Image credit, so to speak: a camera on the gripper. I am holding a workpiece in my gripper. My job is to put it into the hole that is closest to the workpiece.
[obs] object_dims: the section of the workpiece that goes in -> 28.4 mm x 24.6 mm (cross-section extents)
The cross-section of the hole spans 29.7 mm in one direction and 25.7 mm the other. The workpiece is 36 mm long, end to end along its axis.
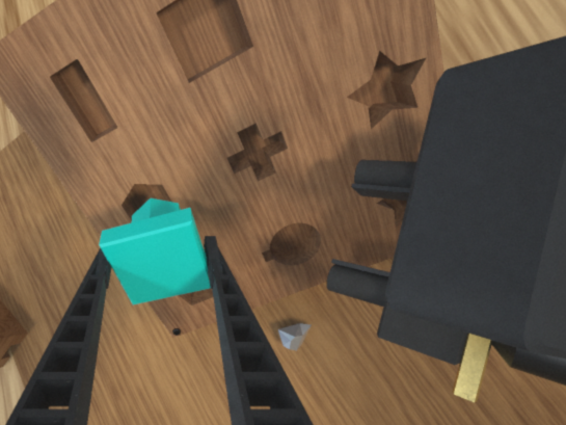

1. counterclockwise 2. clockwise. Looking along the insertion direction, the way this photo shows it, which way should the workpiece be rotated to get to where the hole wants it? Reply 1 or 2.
1

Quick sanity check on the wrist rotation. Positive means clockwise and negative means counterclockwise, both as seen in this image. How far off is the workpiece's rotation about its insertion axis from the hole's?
11°

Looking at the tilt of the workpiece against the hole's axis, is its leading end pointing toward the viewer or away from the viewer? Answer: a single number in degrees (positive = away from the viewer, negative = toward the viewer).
-8

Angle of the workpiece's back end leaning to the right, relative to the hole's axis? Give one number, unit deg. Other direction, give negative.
2

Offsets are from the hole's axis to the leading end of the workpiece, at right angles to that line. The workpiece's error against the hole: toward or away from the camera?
Away
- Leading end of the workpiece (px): [159, 220]
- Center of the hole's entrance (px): [148, 206]
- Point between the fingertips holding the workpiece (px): [159, 240]
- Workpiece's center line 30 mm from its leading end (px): [159, 259]
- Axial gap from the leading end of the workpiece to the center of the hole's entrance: 13.3 mm
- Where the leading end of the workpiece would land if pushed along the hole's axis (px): [159, 208]
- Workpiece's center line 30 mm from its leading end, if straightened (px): [157, 252]
